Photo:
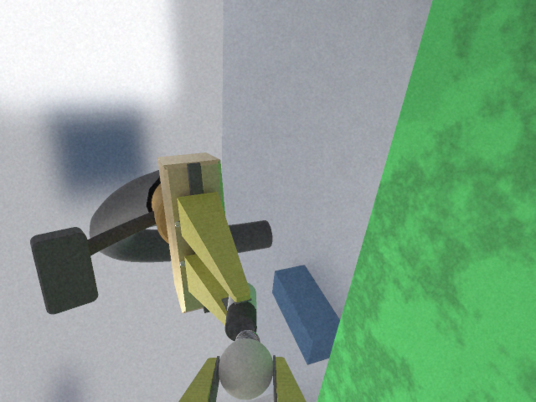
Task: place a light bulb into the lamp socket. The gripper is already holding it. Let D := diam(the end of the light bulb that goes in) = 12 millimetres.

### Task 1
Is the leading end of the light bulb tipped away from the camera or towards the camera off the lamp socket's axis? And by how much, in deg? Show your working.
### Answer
If it were straight, the light bulb would be seen about 38° from end-on
It's seen about 22° from end-on
Its back end leans 38 - 22 = 16° towards the camera, so its leading end points away from the camera
Final answer: Away, 16°

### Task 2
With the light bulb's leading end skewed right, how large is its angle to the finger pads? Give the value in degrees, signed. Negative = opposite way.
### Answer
-2

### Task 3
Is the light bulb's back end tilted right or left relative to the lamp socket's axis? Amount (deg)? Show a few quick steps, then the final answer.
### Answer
Leading end at [247, 341]
30 mm back along its center line: [245, 373]
If it were straight, that would be at [246, 393]
The difference has a component of 1.5 px left
At about 2.63 px/mm, that's 1.5 / 2.63 = 0.6 mm
Its back end leans asin(0.6 / 30) = 1° that way, so its leading end points right
Final answer: Left, 1°

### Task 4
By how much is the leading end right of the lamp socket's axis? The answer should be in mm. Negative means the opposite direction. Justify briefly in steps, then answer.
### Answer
Leading end at [247, 341], lamp socket at [240, 329]
Gap along the axis ≈ 8.2 mm
Pushed straight in, it lands at [247, 330]
Its miss has a component of 7.1 px right
Scale that way ≈ 2.06 px/mm
Offset = 7.1 / 2.06 = 3.4 mm
Final answer: 3.4

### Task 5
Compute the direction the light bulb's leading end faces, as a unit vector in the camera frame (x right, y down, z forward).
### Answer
[-0.03, 0.00, 1.00]

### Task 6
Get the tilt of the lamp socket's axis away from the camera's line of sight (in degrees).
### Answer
36°
